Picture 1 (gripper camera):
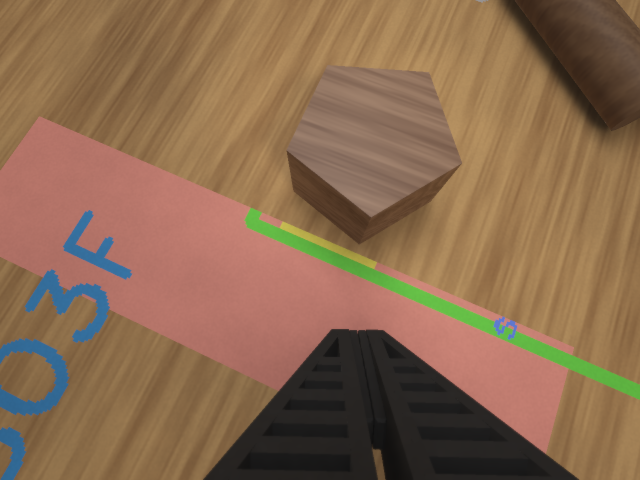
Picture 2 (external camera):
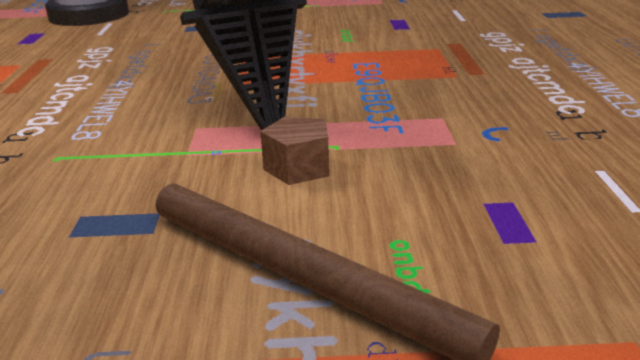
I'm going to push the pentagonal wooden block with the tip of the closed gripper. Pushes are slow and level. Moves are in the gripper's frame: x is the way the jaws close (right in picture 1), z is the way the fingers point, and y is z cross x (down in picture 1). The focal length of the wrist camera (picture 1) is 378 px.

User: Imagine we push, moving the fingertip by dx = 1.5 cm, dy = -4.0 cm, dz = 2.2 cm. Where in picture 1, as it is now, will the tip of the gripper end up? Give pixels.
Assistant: (409, 179)

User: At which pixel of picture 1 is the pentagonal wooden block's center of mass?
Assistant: (368, 156)

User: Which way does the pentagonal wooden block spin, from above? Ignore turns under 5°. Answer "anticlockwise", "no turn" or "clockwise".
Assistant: anticlockwise

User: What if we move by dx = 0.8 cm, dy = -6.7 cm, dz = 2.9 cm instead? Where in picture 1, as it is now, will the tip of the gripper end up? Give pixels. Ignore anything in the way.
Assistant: (384, 84)
